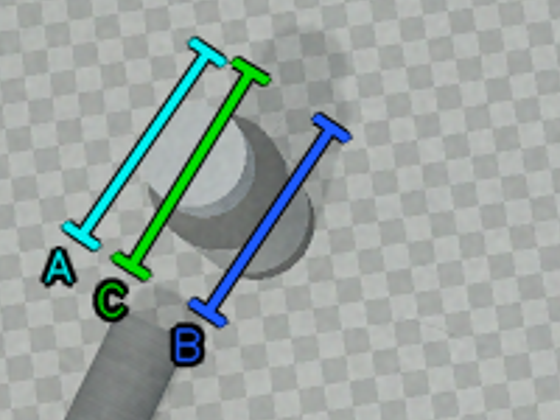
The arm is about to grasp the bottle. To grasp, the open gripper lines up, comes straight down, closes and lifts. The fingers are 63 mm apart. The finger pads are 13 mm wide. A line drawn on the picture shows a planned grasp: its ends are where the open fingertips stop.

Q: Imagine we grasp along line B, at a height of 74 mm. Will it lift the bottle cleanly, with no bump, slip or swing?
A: No
